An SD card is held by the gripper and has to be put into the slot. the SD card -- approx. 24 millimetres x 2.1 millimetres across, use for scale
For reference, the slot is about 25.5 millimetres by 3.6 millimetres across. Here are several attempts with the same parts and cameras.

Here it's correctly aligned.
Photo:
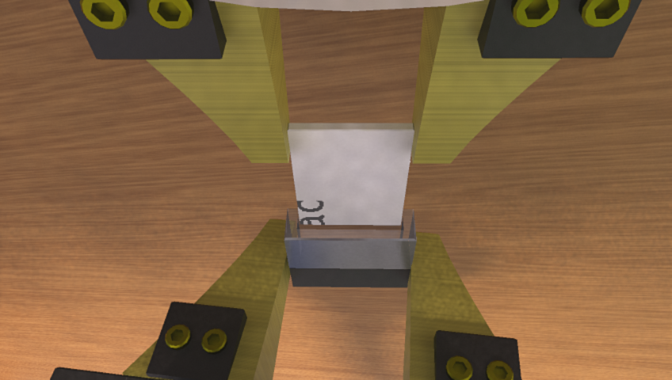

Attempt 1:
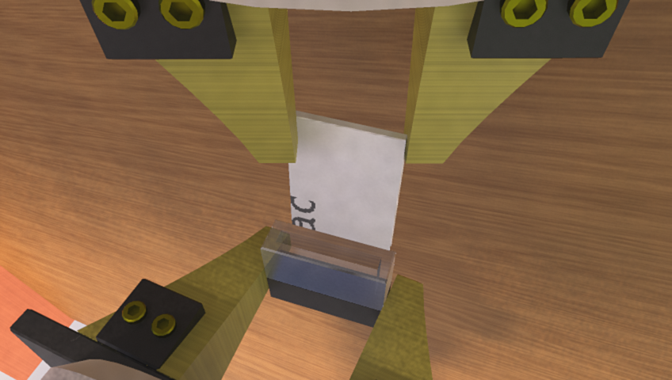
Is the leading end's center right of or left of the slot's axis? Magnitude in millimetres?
right, 3 mm
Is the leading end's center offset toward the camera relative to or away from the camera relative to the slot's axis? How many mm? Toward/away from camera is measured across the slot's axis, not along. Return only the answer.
away, 1 mm
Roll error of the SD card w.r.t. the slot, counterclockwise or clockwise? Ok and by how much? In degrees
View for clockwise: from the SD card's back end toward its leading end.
0°
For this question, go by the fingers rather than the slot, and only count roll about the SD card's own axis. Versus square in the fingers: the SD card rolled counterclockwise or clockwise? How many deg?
clockwise, 17°
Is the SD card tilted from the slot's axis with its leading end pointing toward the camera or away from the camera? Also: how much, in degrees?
toward, 6°
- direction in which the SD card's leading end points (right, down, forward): [-0.02, 0.72, 0.69]
